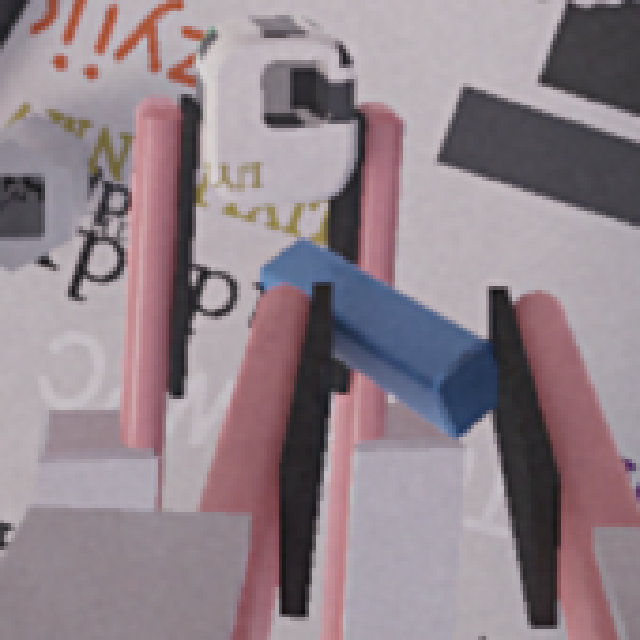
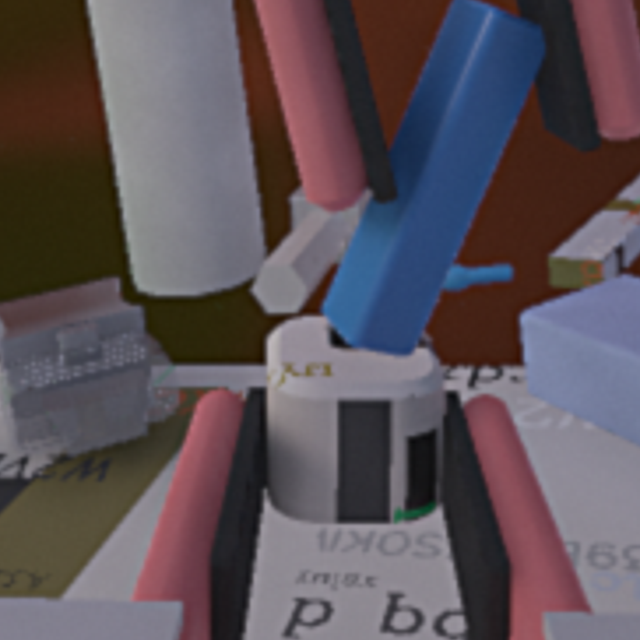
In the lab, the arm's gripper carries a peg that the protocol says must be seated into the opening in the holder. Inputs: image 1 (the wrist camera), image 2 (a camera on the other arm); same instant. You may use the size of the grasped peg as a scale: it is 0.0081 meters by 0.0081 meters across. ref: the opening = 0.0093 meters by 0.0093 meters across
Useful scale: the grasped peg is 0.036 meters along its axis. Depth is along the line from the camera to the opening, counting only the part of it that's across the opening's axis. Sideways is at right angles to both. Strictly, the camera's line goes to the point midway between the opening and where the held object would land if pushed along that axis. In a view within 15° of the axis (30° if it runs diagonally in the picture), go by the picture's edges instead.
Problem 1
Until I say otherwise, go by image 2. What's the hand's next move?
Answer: Tilt the peg's back end 22° left, pivoting on its tip. Twist it 24° clockwise, as seen from its back end. Move the peg 21.6 mm to the far side. Then push it straight in.
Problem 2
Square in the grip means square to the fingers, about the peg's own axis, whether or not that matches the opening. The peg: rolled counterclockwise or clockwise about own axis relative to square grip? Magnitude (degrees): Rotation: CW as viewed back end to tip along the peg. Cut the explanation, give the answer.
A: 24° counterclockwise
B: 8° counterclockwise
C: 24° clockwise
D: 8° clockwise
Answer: A
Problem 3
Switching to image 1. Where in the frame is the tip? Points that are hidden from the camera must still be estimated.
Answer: (290, 275)
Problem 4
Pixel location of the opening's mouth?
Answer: (295, 94)
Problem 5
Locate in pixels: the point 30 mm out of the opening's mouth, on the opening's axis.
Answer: (342, 153)
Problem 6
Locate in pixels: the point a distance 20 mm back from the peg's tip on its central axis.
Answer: (382, 334)
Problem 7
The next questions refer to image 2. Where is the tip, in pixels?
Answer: (364, 335)
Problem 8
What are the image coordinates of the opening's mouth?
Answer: (364, 335)
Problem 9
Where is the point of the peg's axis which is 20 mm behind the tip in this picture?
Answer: (442, 157)
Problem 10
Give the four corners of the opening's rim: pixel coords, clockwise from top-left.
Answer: (324, 322), (397, 321), (406, 349), (329, 349)
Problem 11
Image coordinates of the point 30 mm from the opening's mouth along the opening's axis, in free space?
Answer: (368, 94)
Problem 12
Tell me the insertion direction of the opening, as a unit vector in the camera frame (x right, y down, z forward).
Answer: [-0.01, 0.99, 0.14]
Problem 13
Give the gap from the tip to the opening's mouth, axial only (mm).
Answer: 8.1 mm
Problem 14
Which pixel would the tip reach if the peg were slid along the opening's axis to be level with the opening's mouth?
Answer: (363, 411)
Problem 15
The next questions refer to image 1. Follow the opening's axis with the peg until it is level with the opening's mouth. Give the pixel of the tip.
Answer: (280, 253)
